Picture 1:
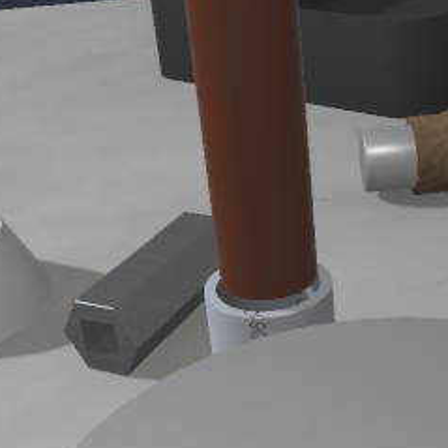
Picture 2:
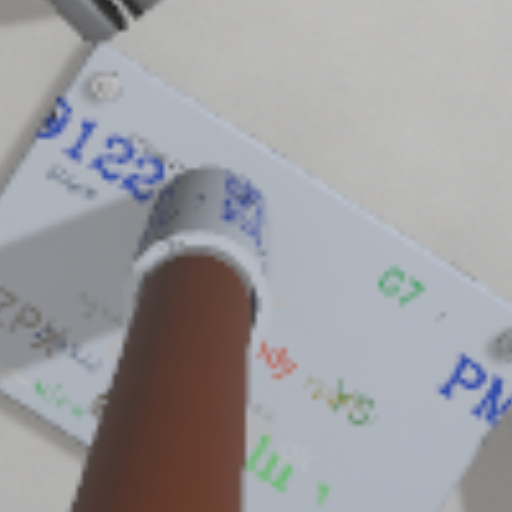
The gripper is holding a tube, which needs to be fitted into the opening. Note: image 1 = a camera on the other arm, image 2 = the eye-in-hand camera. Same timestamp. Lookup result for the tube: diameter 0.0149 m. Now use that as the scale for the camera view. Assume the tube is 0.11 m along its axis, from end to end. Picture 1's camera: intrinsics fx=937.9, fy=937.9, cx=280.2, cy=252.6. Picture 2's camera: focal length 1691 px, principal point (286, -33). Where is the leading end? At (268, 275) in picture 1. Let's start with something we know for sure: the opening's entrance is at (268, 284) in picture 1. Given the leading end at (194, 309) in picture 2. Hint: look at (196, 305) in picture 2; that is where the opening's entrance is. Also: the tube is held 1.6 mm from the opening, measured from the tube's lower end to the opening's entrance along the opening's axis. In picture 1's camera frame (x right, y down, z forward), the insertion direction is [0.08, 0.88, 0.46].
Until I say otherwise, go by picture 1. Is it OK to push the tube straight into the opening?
Yes. It's lined up and straight, so slide it straight in.
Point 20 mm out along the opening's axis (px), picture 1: (255, 163)
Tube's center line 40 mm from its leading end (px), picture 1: (242, 11)
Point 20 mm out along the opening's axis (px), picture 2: (189, 346)
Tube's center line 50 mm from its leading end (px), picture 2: (172, 431)
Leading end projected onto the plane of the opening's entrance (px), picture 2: (194, 306)
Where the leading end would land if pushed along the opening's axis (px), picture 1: (269, 284)
